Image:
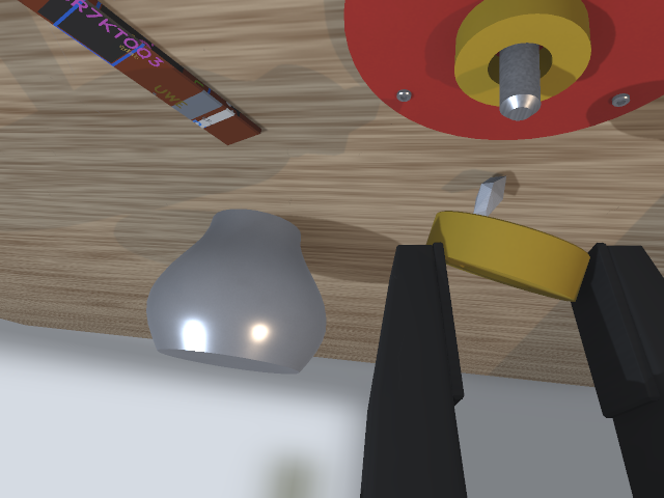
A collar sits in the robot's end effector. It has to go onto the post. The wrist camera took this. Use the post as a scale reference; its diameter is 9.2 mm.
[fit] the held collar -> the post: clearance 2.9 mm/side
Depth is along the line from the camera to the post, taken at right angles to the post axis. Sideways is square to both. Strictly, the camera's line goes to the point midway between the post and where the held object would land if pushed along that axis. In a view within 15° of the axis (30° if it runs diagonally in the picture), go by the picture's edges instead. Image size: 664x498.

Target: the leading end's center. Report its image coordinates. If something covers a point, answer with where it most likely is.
[508, 235]

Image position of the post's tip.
[519, 114]

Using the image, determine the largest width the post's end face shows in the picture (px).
24

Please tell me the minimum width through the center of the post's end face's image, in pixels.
13

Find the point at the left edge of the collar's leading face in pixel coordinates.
[437, 215]

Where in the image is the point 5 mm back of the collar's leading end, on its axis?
[501, 257]

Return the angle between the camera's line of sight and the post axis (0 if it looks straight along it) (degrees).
53

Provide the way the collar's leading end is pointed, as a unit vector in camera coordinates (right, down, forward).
[0.32, -0.95, 0.01]

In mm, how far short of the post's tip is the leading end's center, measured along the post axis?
32.4 mm

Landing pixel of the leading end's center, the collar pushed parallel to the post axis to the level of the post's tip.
[508, 108]

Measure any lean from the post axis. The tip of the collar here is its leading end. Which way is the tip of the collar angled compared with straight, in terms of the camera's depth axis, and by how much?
Toward the camera, 14°

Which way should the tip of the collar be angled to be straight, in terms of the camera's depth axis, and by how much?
Away from the camera, 14°

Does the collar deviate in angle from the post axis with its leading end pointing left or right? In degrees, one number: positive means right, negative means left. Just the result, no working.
18

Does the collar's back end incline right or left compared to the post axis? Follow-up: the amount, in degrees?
18° left

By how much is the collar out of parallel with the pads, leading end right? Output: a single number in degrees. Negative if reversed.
19

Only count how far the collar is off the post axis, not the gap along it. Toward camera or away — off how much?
2.6 mm toward the camera.

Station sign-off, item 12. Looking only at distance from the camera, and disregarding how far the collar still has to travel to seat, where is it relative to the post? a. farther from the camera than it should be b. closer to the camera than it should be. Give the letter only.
b

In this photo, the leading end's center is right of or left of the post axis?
Left

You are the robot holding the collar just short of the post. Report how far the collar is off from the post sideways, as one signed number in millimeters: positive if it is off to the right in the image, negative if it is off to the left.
-2.5 mm
